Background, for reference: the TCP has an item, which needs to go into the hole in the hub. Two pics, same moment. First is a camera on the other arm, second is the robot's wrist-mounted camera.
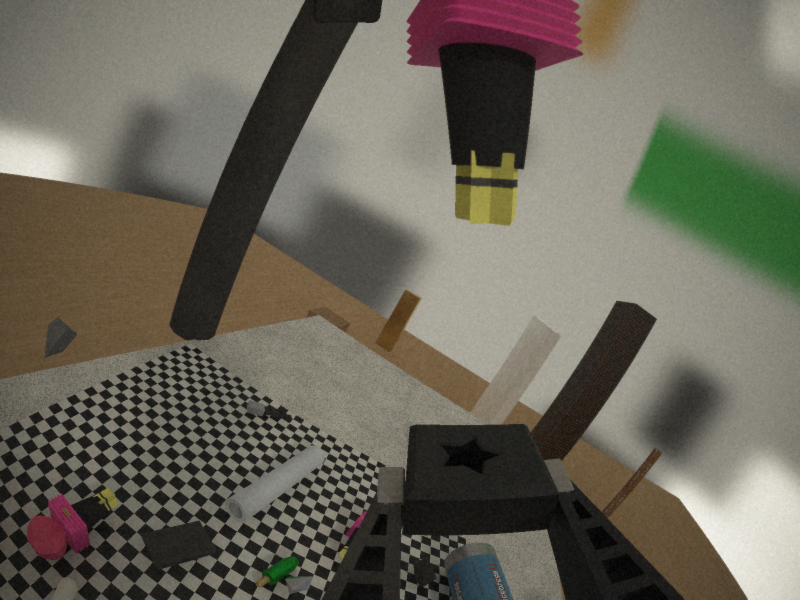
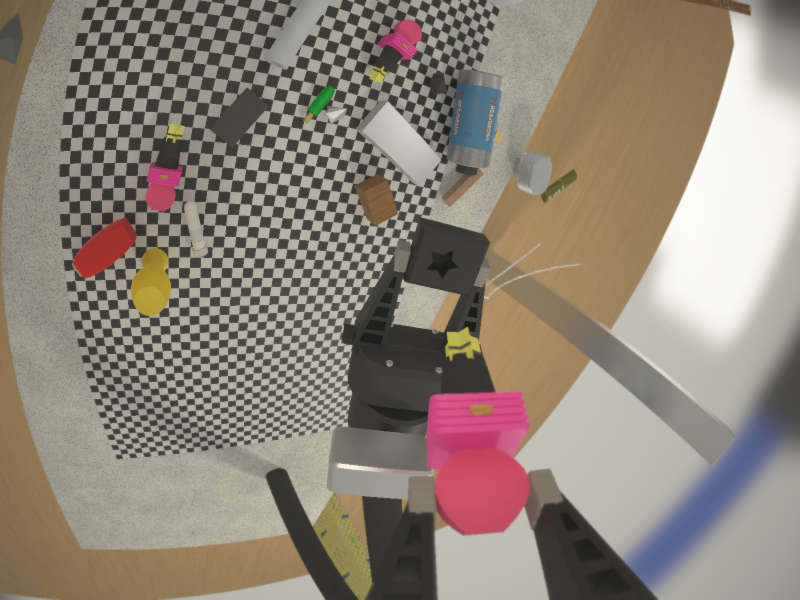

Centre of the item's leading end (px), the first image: [486, 220]
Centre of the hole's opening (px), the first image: [468, 453]
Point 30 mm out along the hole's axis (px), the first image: [477, 354]
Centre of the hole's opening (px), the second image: [442, 264]
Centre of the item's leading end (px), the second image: [460, 338]
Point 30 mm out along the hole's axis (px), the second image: [451, 290]
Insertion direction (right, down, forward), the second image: [-0.04, -0.53, 0.85]
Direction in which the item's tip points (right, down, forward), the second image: [0.01, -0.67, 0.74]
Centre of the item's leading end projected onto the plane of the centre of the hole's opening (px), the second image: [439, 271]
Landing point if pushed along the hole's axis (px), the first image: [469, 463]

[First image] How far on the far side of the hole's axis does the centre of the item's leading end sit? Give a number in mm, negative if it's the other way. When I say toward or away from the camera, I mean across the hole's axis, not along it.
-5

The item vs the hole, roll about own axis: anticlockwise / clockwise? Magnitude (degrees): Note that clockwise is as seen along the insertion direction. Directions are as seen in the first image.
16° anticlockwise

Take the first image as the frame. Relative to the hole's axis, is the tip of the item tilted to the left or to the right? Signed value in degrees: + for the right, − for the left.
-2

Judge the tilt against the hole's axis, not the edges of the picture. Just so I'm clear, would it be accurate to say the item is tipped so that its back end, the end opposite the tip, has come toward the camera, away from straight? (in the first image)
Yes

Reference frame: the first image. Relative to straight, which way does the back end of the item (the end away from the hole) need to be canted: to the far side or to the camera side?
Far side

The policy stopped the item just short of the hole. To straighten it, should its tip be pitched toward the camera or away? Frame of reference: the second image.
Its tip should be pitched away from the camera.

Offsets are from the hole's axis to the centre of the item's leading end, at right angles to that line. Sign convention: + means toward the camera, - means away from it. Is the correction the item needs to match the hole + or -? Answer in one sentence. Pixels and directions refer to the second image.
The correction is +.

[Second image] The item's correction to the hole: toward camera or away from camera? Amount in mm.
Toward camera, 4 mm.
